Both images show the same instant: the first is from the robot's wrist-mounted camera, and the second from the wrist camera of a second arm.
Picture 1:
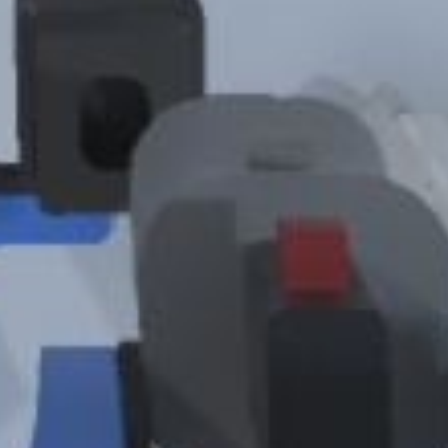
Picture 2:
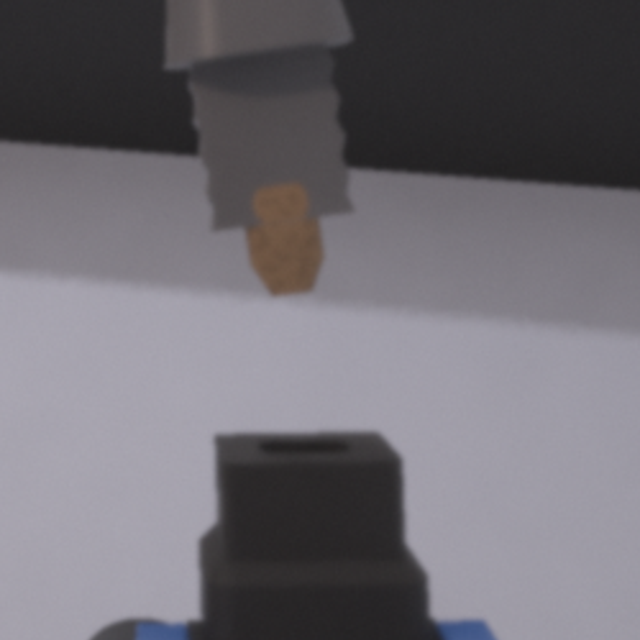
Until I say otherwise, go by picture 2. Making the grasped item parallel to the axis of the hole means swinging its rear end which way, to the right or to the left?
right
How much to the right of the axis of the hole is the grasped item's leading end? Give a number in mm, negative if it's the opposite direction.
-0.6
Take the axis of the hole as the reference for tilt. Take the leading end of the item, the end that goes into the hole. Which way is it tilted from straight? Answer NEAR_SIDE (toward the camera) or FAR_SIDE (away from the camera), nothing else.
FAR_SIDE
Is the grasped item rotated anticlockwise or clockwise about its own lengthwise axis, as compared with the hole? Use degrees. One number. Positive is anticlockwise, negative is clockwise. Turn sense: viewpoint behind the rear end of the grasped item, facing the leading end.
0
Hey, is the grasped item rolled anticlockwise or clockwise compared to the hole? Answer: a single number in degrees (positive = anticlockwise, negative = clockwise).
0
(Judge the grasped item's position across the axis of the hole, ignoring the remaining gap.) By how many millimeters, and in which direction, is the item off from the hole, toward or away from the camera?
7.9 mm away from the camera
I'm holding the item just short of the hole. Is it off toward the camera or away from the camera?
It's off away from the camera.
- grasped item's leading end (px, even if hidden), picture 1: (238, 169)
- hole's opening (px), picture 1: (115, 124)
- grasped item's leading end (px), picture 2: (291, 292)
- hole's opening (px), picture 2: (304, 446)
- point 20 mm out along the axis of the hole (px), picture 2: (295, 184)
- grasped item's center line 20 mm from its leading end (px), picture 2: (256, 52)
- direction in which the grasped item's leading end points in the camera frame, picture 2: [0.14, 0.99, -0.03]
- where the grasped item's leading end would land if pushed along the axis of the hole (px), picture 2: (295, 427)
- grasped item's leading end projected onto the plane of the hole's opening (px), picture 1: (224, 125)
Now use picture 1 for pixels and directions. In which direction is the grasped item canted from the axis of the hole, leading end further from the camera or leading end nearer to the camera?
further
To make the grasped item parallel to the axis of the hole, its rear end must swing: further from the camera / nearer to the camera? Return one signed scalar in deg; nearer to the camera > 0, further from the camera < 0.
-7
